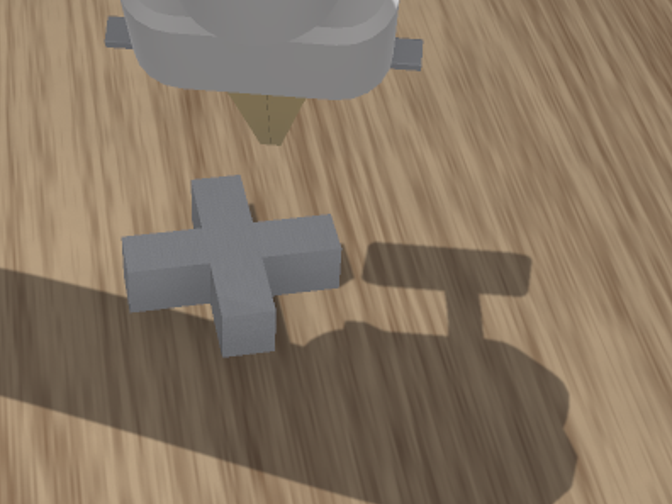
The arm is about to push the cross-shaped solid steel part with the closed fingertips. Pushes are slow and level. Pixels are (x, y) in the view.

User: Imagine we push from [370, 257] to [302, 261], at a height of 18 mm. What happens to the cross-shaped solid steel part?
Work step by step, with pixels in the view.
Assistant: In the view, it goes mostly left.
The center of mass is at [231, 262].
The push's line passes through the center of mass.
Pushing left, through the center of mass, slides it with almost no turn.
Answer: It slides along with almost no turn.
